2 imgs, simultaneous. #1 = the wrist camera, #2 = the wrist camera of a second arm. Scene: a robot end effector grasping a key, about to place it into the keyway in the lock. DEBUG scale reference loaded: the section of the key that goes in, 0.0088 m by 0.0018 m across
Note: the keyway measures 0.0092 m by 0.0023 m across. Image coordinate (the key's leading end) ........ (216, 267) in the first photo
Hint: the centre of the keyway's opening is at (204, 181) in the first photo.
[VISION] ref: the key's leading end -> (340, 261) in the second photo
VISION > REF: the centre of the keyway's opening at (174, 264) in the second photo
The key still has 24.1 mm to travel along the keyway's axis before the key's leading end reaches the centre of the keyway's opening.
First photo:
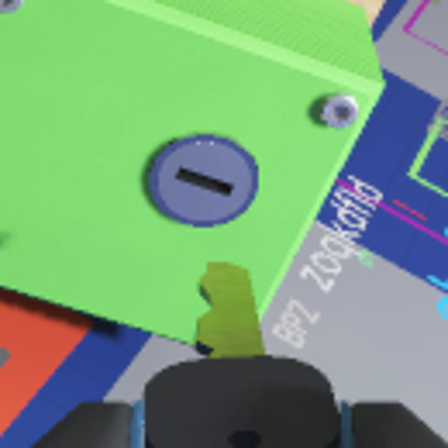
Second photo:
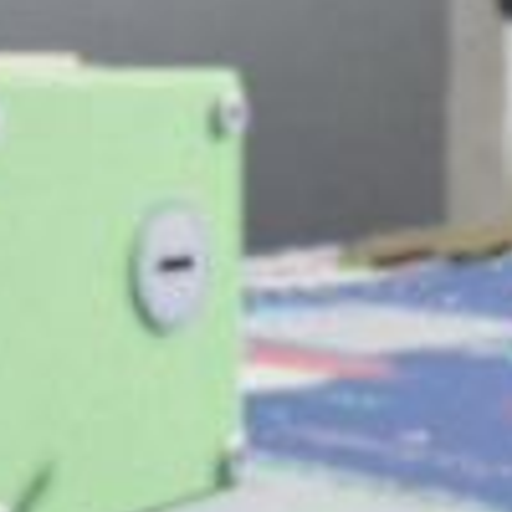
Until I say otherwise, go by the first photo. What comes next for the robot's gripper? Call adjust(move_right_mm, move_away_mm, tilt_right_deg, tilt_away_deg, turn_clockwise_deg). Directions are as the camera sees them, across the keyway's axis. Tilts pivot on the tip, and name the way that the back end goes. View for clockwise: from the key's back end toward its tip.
adjust(-1.4, 0.6, -3, 8, 23)
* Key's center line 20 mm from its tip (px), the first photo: (227, 337)
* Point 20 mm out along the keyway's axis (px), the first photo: (206, 254)
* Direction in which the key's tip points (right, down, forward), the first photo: [-0.09, -0.47, 0.88]
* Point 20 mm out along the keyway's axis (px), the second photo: (307, 269)
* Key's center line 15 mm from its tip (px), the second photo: (448, 247)
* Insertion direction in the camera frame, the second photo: [-0.86, -0.08, 0.50]
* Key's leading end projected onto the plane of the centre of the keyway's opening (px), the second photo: (178, 255)
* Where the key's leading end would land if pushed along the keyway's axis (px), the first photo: (213, 178)
